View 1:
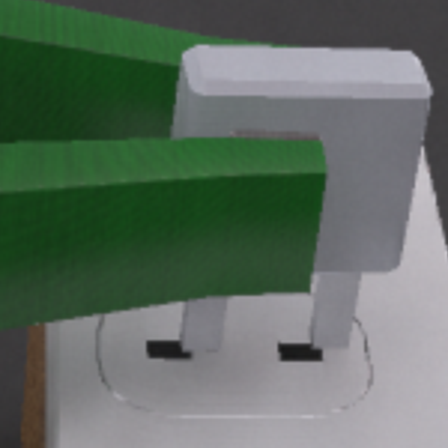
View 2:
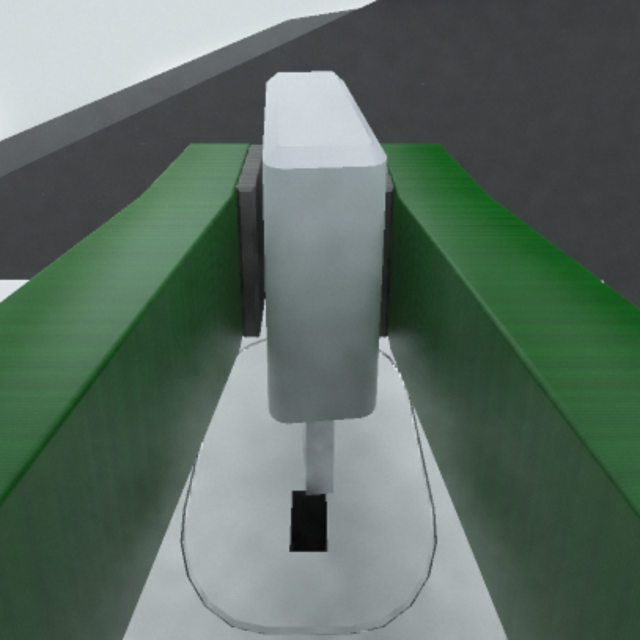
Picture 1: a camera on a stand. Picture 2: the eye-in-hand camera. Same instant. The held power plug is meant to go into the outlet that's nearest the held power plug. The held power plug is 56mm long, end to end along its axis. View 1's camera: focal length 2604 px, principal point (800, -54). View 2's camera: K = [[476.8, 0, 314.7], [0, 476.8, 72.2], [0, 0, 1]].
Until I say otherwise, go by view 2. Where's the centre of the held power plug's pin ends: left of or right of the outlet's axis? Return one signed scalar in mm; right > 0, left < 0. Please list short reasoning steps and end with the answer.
Tip at (311, 407), outlet at (309, 442)
Gap along the axis ≈ 1.8 mm
Pushed straight in, it lands at (311, 415)
Its miss has a component of 2.2 px right
Scale that way ≈ 5.88 px/mm
Offset = 2.2 / 5.88 = 0.4 mm
Answer: 0.4
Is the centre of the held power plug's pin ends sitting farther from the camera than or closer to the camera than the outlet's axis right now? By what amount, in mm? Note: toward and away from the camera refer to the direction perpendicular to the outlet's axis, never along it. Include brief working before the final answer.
View 2: tip at (311, 407), outlet at (309, 442)
View 1: tip at (264, 344), outlet at (235, 351)
Let g be the gap along the axis, d the offset away from view 2's camera, and s the offset to the right in view 2
s ≈ 0.4 mm
In view 2 it looks 4.8 mm out along the axis: 0.61 g + 0.79 d = 4.8
In view 1 it looks 4.7 mm across the axis (right is positive): 0.99 d + 0.15 s = 4.7
Solving: g = 1.8 mm, d = 4.7 mm
Answer: 4.7 mm farther
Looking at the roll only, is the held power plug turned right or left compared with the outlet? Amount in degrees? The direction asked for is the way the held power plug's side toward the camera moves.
5° right
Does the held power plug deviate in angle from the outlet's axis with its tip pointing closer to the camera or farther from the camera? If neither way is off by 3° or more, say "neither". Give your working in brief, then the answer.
Tip at (311, 407)
50 mm back along its center line: (312, 136)
If it were straight, that would be at (311, 139)
The difference has a component of 2.3 px farther from the camera
At about 2.56 px/mm, that's 2.3 / 2.56 = 0.9 mm
Its tail end leans asin(0.9 / 50) = 1° that way, so its tip points closer to the camera
Answer: neither
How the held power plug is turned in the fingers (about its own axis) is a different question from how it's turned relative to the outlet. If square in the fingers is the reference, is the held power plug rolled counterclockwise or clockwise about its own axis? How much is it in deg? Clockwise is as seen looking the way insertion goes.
5° counterclockwise
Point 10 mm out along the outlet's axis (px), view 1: (241, 302)
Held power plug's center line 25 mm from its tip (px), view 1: (284, 222)
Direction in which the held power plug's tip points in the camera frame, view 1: [-0.22, 0.88, 0.43]
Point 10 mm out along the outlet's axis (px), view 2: (309, 394)
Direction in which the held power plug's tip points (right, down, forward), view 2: [-0.01, 0.97, 0.23]
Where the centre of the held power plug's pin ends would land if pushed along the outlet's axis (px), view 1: (263, 352)
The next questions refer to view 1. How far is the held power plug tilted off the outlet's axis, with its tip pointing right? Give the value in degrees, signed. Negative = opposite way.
-1
